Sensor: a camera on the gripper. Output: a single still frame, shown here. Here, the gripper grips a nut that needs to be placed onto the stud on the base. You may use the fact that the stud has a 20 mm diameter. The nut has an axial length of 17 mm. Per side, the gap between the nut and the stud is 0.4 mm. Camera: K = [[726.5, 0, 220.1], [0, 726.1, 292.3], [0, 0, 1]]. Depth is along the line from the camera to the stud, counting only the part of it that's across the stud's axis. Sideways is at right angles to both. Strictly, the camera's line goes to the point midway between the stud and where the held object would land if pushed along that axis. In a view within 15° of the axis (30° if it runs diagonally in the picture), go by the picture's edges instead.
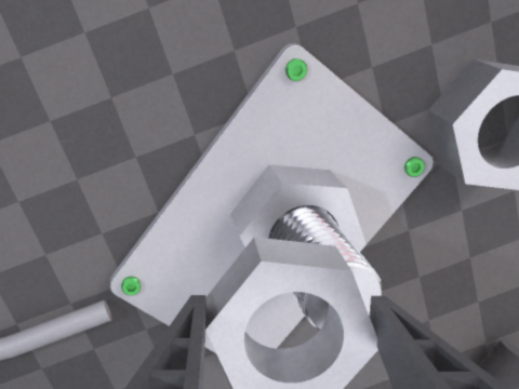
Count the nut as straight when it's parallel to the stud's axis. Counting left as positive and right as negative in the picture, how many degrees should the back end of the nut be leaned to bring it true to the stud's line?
-2.4°
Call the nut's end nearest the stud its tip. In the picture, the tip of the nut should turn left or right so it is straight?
left
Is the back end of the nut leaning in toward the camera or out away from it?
toward
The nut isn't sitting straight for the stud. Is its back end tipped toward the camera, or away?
Toward
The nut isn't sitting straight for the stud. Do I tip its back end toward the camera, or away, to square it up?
Away
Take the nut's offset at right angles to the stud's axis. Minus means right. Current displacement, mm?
13.0 mm
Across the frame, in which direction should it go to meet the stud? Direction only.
right
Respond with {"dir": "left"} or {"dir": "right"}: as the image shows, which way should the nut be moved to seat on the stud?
{"dir": "right"}
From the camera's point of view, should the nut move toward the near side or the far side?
Toward the far side.
